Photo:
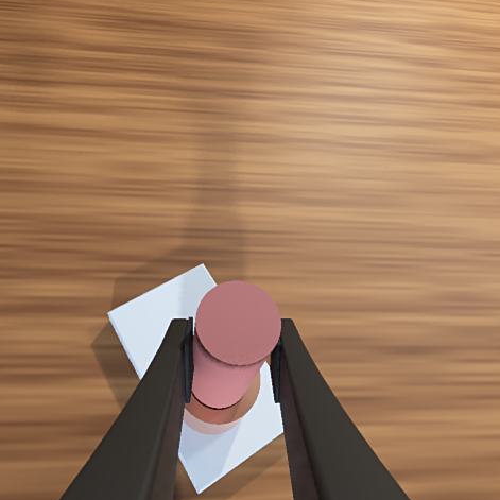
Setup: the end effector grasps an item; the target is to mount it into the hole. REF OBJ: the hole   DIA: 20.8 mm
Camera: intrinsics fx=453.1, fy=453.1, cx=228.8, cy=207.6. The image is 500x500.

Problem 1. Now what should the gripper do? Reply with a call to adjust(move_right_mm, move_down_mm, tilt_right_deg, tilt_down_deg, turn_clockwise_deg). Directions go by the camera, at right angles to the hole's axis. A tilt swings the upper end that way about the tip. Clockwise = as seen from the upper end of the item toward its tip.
adjust(0.0, 0.0, 0, 0, 0)

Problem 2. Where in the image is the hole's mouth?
[218, 377]

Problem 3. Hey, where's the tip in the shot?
[219, 375]

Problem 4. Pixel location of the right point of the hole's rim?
[248, 377]

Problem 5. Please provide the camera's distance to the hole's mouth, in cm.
16.6 cm

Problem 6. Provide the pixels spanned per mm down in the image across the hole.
3.0

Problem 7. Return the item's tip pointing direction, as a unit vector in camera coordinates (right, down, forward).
[-0.10, 0.54, 0.83]

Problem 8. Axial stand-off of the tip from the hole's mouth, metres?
Hard to tell when looking along the axis: roughly 0.000 to 0.014 m. A side view would help.

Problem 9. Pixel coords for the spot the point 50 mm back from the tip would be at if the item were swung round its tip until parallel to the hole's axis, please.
[237, 329]

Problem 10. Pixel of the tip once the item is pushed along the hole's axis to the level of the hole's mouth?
[218, 377]

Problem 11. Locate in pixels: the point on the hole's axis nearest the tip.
[218, 375]
